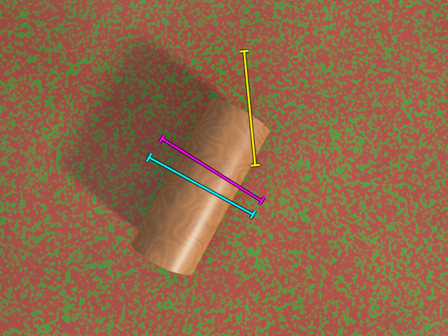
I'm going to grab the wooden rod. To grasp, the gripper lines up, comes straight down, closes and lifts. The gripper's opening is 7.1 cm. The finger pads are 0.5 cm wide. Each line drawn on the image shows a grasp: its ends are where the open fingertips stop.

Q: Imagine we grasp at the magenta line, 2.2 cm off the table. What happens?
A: It's held firmly, and lifts cleanly.
